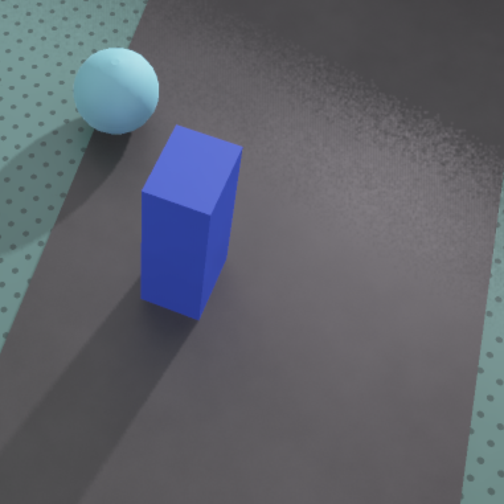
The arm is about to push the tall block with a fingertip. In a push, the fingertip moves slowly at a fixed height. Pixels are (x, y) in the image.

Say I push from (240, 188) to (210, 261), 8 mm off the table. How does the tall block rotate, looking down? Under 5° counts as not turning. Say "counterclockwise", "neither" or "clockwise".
clockwise
